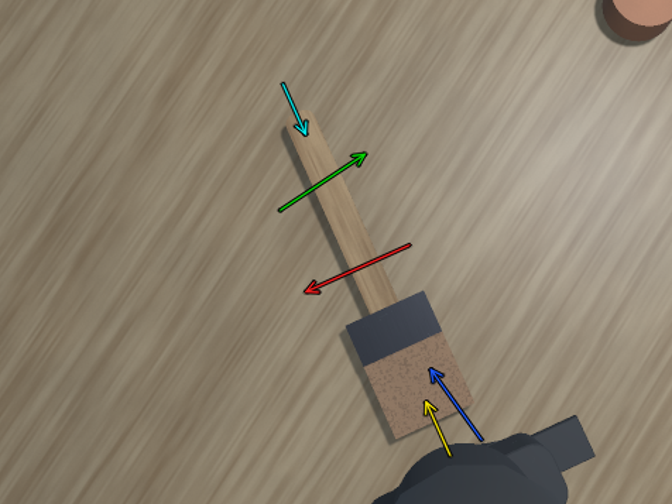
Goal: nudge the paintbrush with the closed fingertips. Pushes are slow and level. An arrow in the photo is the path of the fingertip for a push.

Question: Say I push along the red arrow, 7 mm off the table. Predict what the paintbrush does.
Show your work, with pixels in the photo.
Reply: The push goes from [409, 245] to [306, 291].
In the photo, it goes mostly left.
The center of mass is at [381, 300].
The push's line passes above the center of mass.
Pushing left, above the center of mass, turns it counterclockwise.
Answer: It slides, and turns counterclockwise by about 35° (seen from above).
